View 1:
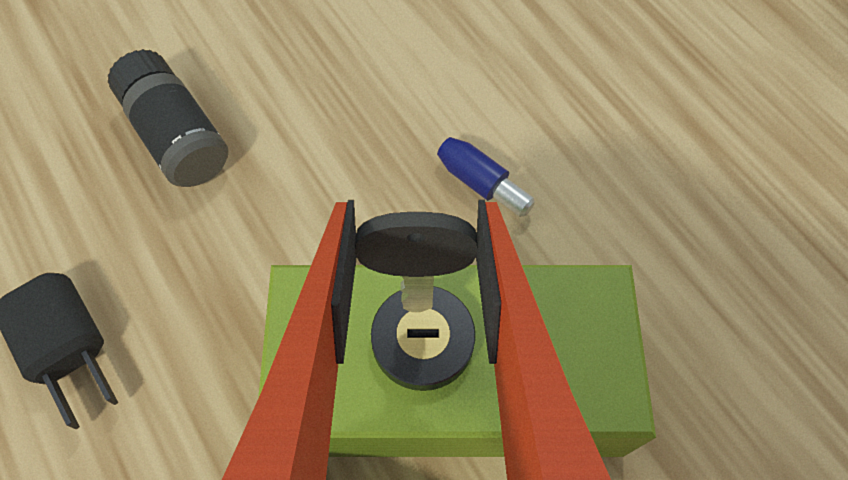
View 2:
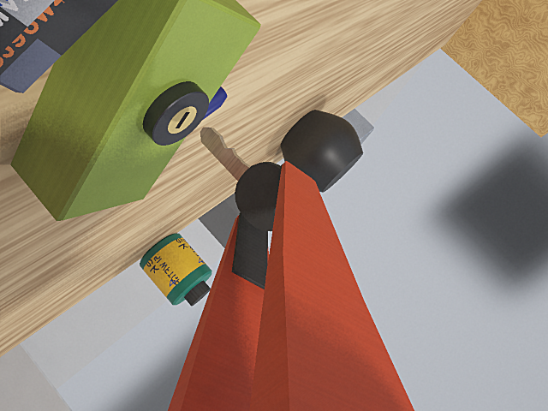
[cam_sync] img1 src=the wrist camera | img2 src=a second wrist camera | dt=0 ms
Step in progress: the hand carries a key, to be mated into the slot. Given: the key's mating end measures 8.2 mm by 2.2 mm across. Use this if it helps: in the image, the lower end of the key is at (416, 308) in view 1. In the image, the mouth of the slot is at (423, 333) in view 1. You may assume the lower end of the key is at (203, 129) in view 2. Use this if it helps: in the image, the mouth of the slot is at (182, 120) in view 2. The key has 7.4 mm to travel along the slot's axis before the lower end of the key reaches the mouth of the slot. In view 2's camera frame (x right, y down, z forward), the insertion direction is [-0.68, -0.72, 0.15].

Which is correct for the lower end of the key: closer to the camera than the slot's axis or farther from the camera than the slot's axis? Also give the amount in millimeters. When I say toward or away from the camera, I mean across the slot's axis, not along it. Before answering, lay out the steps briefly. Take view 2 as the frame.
View 2: tip at (203, 129), slot at (182, 120)
View 1: tip at (416, 308), slot at (423, 333)
Let g be the gap along the axis, d the offset away from view 2's camera, and s the offset to the right in view 2
s ≈ 3.6 mm
In view 2 it looks 8.0 mm out along the axis: 0.89 g + 0.45 d - 0.01 s = 8.0
In view 1 it looks 6.4 mm out along the axis: 0.31 g + 0.86 d + 0.4 s = 6.4
Solving: g = 7.5 mm, d = 3.1 mm
Answer: farther, 3.1 mm
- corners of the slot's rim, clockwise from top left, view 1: (407, 328), (439, 328), (439, 338), (407, 338)
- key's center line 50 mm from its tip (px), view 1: (416, 221)
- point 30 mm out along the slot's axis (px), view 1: (424, 292)
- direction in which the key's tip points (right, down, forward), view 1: [0.00, 0.43, 0.90]
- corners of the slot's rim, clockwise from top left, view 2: (185, 111), (190, 111), (179, 128), (174, 128)
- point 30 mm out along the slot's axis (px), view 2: (231, 173)
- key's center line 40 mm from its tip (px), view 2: (269, 199)
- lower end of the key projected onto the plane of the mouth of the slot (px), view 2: (191, 116)
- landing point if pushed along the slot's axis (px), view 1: (416, 317)
